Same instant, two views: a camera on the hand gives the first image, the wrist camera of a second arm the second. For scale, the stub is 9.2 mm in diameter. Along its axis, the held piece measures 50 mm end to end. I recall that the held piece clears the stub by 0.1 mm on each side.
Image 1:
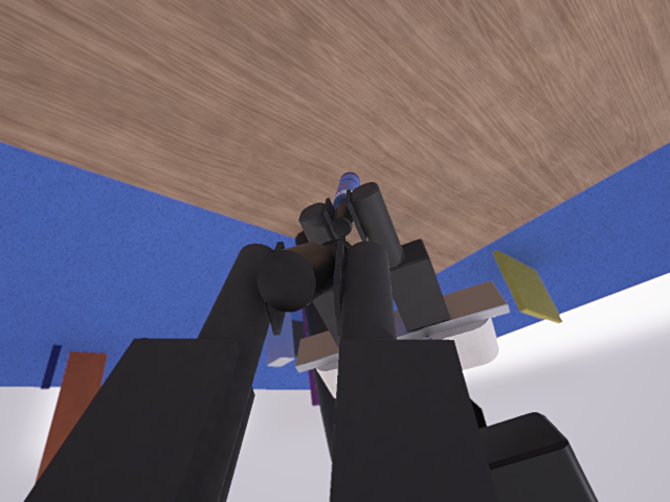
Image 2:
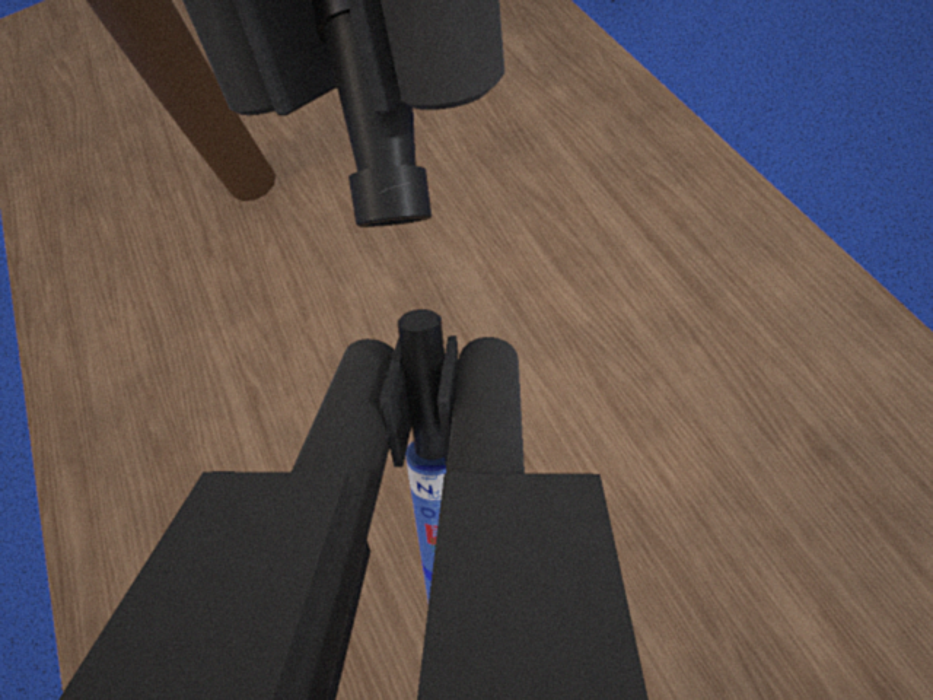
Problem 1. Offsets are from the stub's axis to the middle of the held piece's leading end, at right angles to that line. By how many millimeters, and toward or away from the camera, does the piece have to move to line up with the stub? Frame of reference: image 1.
4.5 mm toward the camera.
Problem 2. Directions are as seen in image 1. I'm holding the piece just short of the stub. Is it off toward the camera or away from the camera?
It's off away from the camera.
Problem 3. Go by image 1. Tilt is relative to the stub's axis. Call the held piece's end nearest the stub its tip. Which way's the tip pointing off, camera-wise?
Away from the camera.
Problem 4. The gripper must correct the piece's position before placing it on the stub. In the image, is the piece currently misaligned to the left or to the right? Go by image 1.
To the right
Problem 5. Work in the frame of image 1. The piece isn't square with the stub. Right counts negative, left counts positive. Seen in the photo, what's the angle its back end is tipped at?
14°
